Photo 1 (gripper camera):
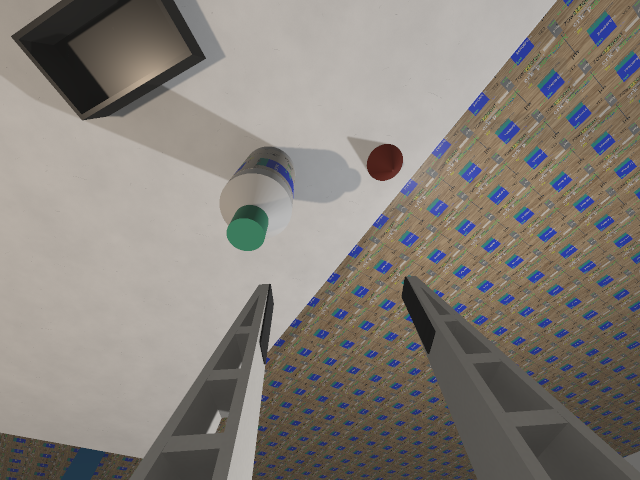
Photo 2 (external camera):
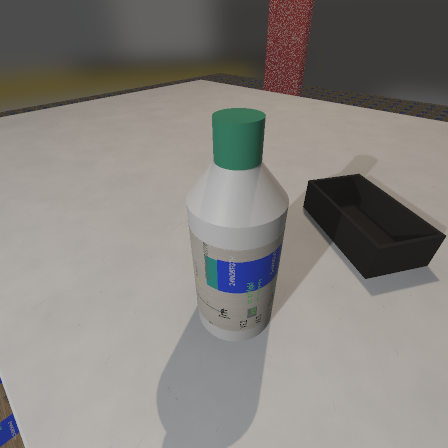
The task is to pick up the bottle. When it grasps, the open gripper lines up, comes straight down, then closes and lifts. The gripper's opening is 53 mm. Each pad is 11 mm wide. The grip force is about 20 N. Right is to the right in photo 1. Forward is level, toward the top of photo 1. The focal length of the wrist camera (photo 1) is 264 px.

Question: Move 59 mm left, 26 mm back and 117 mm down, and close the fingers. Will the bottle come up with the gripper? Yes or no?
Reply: Yes

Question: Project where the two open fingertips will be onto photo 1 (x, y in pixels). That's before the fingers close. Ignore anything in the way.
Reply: (217, 224) and (282, 221)

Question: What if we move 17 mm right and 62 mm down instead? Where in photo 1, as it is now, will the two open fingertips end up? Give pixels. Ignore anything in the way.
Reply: (310, 223) and (396, 219)

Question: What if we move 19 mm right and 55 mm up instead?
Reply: (333, 457) and (561, 440)

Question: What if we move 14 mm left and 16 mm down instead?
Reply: (245, 270) and (361, 264)

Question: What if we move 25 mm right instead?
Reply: (335, 292) and (463, 285)
